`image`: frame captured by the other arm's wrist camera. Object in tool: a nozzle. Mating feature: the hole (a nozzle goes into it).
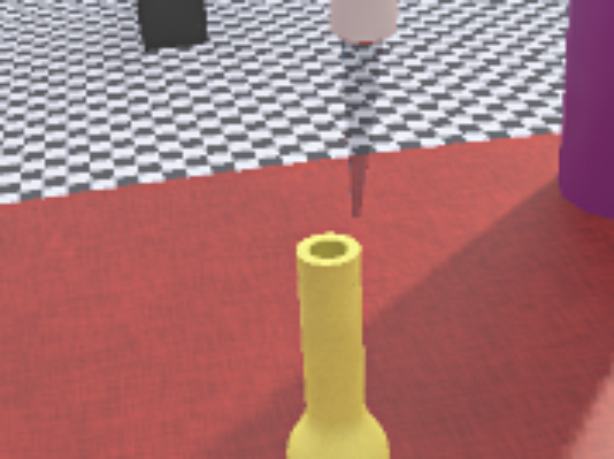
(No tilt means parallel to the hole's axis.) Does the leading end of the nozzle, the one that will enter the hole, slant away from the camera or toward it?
away

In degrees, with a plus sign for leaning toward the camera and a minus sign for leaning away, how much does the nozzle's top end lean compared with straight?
+8°

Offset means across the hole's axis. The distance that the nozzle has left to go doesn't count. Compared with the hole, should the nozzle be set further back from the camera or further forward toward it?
Further back

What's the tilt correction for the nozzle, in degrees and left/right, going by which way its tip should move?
3° right

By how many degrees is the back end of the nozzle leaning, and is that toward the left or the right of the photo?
3°, toward the right.

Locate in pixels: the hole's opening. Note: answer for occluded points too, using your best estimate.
(328, 249)

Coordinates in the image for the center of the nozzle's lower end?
(356, 215)

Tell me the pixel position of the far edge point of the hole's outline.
(328, 239)

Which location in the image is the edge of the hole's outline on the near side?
(328, 258)

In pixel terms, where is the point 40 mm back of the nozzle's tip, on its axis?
(362, 37)

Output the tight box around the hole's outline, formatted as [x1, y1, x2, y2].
[308, 239, 348, 258]

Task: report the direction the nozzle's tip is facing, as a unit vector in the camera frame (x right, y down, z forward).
[-0.06, 0.76, 0.64]

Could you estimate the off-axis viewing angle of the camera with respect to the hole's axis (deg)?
61°

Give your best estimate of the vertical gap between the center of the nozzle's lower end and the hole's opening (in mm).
12.5 mm

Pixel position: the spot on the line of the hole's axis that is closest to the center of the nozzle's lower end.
(326, 197)

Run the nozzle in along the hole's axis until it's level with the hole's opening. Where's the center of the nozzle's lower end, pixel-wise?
(357, 268)
